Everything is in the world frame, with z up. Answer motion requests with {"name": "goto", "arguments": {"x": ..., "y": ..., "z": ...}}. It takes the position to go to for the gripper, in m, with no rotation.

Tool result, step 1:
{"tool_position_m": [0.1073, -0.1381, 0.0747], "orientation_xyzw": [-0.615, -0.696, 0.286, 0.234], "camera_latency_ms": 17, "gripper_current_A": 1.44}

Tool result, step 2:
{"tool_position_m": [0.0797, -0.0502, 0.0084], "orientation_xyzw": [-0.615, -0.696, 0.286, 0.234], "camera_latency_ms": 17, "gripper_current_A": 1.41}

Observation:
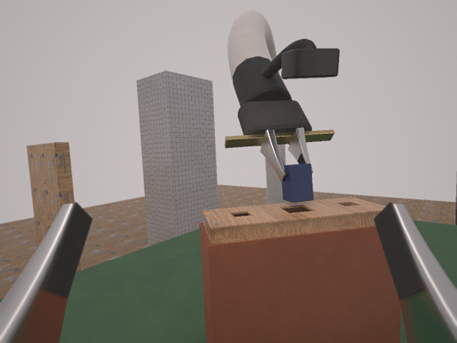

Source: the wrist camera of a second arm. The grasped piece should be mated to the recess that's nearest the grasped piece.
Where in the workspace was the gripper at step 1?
[0.1073, -0.1381, 0.0747]
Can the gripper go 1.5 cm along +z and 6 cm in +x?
{"name": "goto", "arguments": {"x": 0.1397, "y": -0.0502, "z": 0.0234}}
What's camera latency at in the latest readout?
17 ms
